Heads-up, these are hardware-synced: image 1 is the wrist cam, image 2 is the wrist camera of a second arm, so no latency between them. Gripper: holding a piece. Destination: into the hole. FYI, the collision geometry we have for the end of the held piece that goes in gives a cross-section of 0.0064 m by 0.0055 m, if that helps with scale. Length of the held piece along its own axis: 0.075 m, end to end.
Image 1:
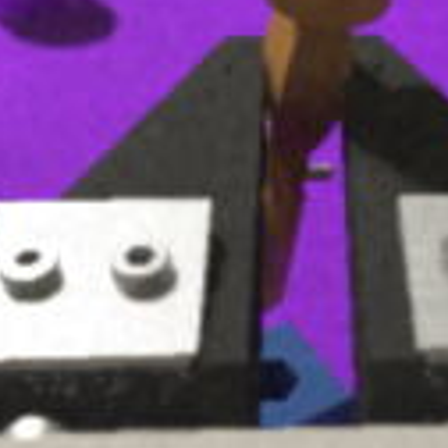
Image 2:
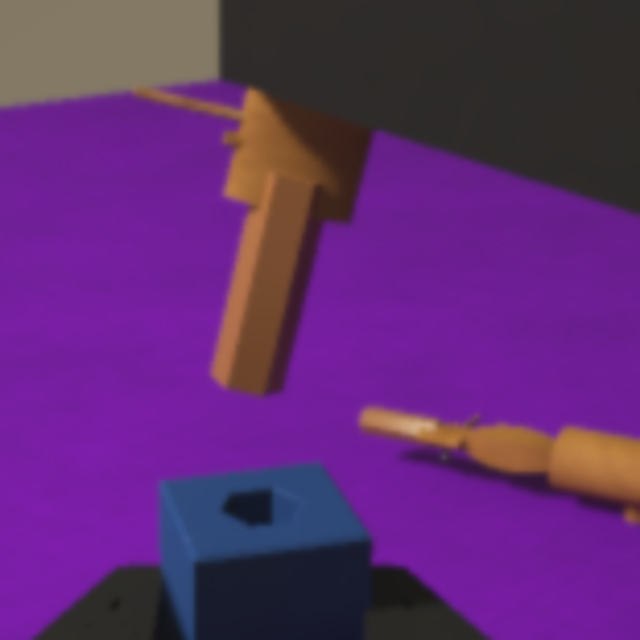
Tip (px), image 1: [257, 294]
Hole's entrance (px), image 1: [269, 380]
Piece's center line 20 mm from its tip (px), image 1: [282, 178]
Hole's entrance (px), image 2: [261, 505]
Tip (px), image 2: [246, 384]
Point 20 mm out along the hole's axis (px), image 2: [263, 298]
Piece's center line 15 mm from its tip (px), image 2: [286, 216]
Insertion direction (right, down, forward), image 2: [0.00, 0.92, 0.39]
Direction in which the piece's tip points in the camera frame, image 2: [-0.22, 0.93, 0.28]
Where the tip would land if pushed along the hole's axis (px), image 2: [246, 510]
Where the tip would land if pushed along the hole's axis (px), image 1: [260, 373]

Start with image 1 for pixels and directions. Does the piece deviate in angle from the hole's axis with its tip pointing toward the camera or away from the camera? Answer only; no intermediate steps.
Away

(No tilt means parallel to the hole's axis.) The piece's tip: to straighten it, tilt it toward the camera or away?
Toward, by 11°.

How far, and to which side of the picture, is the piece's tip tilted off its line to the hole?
9° to the left

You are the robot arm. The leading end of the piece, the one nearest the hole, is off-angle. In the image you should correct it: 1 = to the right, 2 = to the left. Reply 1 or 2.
1

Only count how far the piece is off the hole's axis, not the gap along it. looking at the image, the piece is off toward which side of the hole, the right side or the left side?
the left side

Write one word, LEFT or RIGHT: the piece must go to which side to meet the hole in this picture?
RIGHT

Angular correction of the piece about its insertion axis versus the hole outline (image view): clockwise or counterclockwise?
counterclockwise

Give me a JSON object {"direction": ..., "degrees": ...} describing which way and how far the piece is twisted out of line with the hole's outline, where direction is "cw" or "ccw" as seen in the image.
{"direction": "cw", "degrees": 19}

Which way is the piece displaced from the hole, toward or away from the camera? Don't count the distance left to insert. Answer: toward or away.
away

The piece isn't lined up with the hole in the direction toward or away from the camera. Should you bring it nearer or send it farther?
Nearer

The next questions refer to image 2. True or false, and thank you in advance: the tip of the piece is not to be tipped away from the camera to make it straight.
False

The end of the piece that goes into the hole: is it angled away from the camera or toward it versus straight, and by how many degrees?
Toward the camera, 7°

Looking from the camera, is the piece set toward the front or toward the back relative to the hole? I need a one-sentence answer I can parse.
It is set toward the front.

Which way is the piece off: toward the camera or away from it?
Toward the camera, 0.9 mm.

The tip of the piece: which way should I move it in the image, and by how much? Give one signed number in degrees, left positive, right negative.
-13°

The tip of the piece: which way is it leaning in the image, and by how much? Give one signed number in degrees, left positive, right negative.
13°
